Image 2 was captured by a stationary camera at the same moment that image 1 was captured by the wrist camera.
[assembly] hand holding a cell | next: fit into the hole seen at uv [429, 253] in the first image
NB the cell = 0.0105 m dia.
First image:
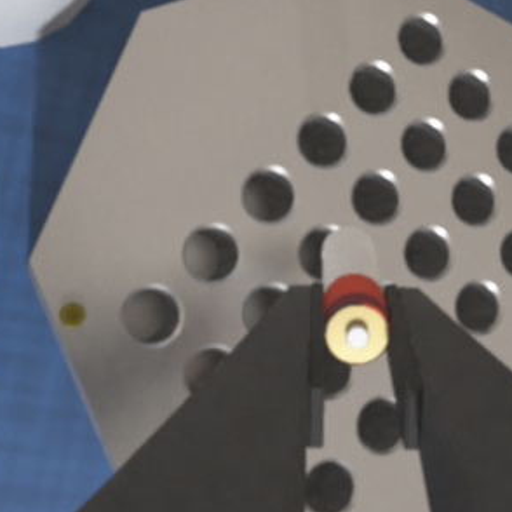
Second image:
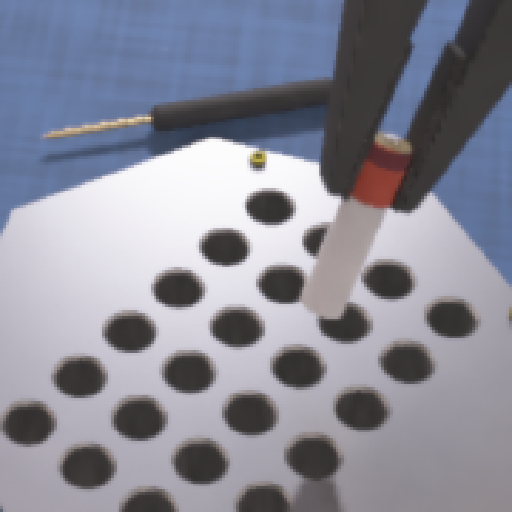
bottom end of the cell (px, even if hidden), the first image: (348, 250)
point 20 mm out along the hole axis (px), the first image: (470, 248)
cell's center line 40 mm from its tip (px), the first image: (356, 324)
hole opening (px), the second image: (189, 371)
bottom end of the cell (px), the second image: (320, 307)
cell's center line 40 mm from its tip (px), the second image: (384, 157)
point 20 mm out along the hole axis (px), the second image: (193, 319)
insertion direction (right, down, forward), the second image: [0.04, 0.65, 0.76]
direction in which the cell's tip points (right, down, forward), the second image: [-0.28, 0.85, 0.45]
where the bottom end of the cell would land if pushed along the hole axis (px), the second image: (311, 364)
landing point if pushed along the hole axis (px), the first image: (313, 255)
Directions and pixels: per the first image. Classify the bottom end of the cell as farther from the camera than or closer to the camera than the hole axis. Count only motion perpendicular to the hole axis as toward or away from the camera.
closer
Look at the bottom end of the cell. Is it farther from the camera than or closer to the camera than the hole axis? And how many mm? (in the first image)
closer, 29 mm
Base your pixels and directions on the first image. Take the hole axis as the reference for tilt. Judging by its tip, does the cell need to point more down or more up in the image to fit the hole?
down
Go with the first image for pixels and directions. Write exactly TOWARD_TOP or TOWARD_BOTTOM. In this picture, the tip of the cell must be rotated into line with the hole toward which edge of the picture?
TOWARD_BOTTOM
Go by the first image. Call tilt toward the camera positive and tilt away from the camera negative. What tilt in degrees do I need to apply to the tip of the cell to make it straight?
+22°
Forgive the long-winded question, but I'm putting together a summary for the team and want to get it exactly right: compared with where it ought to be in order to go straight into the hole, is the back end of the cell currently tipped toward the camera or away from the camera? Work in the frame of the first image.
Toward
